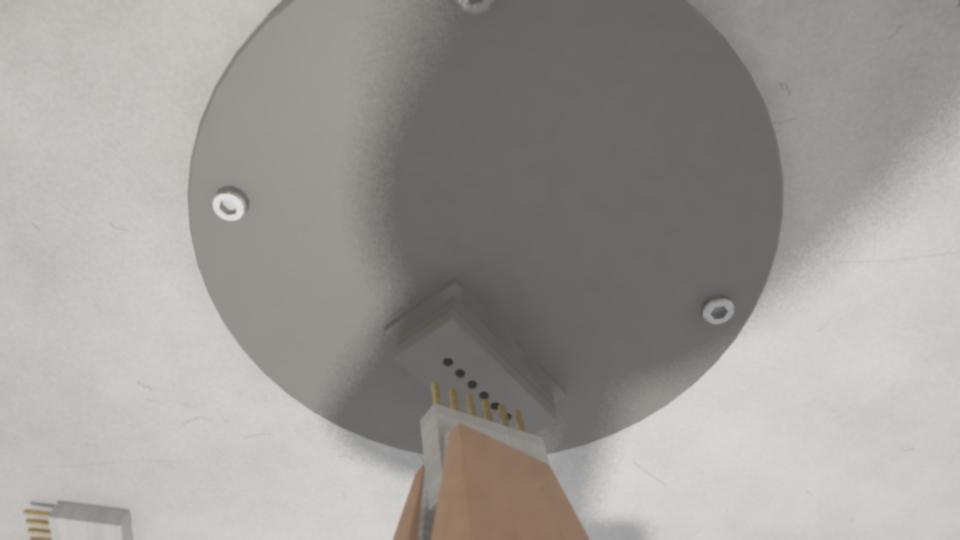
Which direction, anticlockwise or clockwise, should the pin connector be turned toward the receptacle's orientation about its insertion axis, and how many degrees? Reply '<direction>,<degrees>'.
clockwise,18
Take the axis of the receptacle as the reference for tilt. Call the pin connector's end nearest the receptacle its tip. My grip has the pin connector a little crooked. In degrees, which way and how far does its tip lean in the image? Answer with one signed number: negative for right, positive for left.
9°
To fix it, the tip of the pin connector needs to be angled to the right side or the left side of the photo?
It needs to be angled to the right side.
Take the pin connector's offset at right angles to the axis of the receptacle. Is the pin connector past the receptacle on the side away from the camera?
No
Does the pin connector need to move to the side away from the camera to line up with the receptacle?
Yes
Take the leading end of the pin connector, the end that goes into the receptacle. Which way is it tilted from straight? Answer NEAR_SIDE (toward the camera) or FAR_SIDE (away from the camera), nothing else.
NEAR_SIDE
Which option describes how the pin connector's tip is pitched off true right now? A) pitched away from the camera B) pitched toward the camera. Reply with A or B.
B
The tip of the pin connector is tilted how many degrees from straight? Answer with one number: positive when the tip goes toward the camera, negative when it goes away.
+6°
